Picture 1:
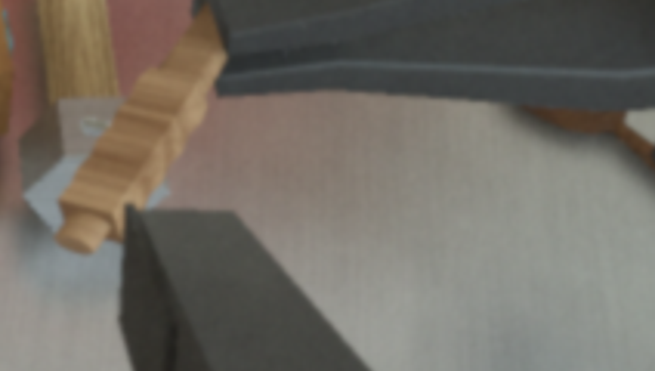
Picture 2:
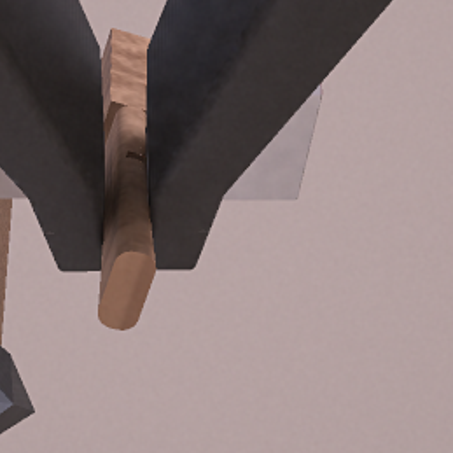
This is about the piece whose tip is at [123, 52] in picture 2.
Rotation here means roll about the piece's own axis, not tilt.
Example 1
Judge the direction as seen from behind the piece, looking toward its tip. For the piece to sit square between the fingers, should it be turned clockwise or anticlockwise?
Anticlockwise
